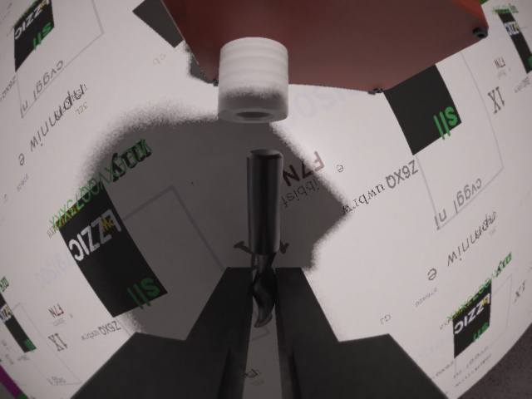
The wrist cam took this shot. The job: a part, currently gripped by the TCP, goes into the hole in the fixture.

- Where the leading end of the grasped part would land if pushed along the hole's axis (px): [264, 115]

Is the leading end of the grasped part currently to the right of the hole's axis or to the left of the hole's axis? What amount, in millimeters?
Right, 4.1 mm
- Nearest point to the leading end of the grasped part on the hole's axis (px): [252, 152]
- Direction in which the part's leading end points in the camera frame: [0.01, -0.92, -0.39]
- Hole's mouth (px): [253, 116]
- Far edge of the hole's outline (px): [253, 120]

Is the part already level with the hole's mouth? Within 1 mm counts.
No

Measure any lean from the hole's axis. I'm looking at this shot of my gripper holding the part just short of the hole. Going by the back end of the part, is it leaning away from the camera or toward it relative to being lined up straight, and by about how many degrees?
Away from the camera, 15°

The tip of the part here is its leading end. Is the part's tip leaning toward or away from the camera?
It's leaning toward the camera.
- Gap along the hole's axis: 12.6 mm
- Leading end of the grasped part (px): [264, 151]
